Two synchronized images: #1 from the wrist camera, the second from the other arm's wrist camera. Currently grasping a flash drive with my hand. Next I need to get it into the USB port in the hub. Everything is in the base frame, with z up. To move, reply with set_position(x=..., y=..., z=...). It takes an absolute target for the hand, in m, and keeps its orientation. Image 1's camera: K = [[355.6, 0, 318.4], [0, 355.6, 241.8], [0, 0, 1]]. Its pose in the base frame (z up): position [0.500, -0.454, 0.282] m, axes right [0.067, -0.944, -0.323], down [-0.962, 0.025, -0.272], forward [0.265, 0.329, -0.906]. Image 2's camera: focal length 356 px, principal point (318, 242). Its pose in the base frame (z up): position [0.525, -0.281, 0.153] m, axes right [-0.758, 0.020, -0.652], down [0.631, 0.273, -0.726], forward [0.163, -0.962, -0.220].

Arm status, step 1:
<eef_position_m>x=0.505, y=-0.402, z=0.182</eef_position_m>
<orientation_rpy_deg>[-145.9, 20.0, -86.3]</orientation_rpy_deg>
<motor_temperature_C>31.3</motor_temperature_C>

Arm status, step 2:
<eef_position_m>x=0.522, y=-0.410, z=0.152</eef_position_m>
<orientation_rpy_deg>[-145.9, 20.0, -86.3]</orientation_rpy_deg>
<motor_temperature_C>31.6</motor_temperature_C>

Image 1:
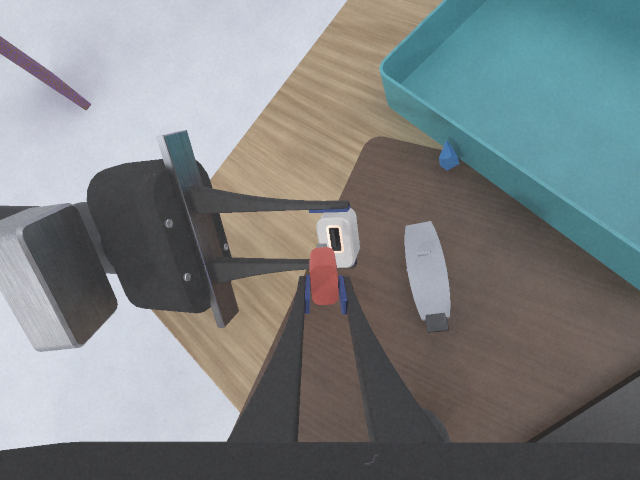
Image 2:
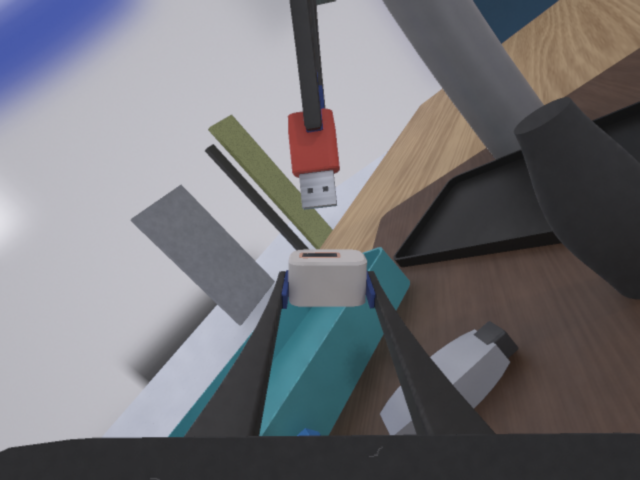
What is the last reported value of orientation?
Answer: [-145.9, 20.0, -86.3]
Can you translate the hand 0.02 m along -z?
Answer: set_position(x=0.522, y=-0.410, z=0.132)
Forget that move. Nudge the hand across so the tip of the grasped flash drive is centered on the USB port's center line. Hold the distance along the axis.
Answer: set_position(x=0.522, y=-0.412, z=0.152)
